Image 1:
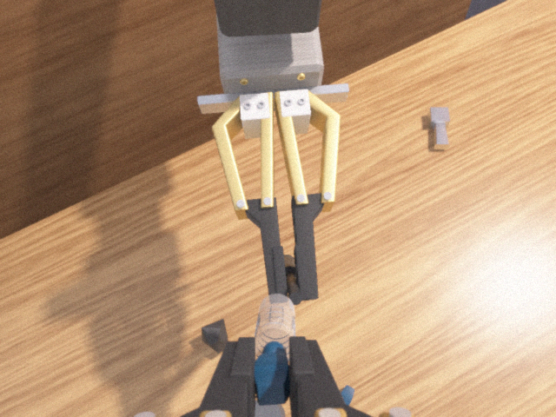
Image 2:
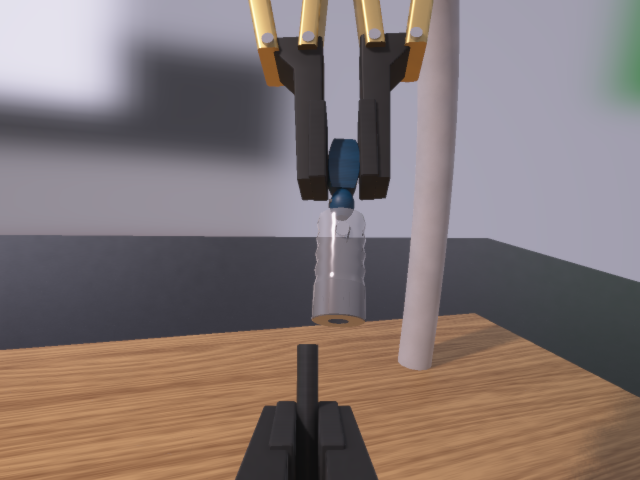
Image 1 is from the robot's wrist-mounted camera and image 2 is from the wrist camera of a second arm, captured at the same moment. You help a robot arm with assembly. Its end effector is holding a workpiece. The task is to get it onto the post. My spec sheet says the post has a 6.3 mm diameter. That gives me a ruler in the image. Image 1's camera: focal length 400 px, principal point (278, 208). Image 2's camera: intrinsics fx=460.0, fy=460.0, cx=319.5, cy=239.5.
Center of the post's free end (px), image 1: (295, 298)
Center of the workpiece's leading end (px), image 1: (276, 310)
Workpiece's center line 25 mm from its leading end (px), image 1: (275, 334)
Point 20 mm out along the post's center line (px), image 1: (298, 310)
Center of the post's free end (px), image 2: (307, 344)
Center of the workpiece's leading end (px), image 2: (338, 321)
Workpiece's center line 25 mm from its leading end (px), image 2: (340, 247)
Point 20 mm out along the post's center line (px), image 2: (308, 279)
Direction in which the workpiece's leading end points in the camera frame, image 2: [-0.05, 0.92, -0.40]
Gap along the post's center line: 7 mm
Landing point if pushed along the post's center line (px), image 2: (338, 345)
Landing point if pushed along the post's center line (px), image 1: (276, 306)
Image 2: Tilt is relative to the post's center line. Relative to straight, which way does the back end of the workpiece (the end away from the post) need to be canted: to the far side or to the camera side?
Camera side
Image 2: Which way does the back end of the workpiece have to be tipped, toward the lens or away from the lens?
Toward the lens
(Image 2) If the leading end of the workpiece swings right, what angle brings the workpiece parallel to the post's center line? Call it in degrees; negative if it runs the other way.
3
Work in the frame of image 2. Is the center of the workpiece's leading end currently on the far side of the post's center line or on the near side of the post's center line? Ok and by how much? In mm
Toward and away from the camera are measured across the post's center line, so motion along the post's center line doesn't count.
3 mm to the far side
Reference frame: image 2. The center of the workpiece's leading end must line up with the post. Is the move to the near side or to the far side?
Near side
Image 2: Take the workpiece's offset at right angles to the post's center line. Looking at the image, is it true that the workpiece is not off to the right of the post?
No
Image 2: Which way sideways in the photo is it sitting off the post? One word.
right
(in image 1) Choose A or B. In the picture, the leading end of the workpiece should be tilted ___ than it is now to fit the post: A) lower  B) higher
A
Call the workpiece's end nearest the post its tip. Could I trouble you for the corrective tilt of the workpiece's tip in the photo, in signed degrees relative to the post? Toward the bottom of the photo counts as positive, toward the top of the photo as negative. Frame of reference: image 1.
+7°
